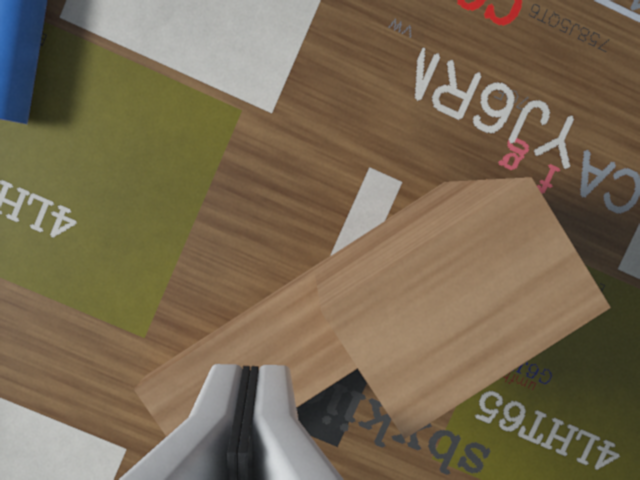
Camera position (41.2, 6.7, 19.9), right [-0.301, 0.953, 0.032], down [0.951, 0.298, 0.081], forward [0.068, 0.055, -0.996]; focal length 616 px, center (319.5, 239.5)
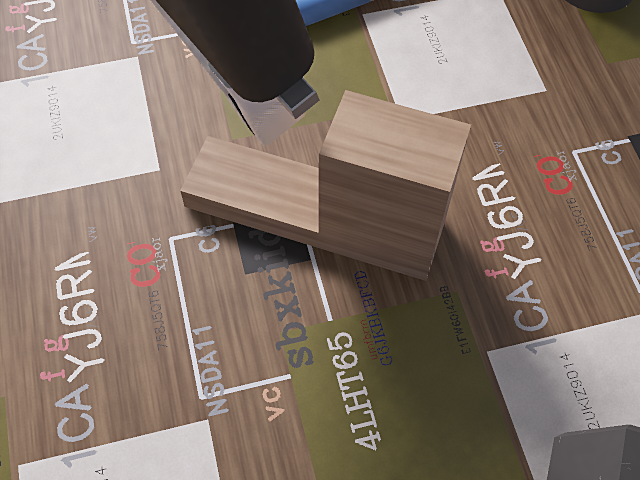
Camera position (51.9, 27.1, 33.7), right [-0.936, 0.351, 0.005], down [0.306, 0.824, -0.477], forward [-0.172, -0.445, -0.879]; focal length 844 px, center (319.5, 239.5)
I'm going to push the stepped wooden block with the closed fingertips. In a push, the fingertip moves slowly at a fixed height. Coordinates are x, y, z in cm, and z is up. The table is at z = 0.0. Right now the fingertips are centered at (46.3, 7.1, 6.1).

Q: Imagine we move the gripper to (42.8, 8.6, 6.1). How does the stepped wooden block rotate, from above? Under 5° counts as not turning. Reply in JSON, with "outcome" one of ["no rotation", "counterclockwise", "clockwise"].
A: {"outcome": "clockwise"}

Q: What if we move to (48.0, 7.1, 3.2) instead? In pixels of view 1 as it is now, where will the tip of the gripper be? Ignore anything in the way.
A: (241, 427)

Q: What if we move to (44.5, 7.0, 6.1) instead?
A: (269, 332)

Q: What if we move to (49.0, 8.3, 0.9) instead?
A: (272, 437)

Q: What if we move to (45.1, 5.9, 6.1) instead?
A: (212, 342)

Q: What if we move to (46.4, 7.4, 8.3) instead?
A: (252, 453)

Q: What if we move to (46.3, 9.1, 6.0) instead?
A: (331, 428)
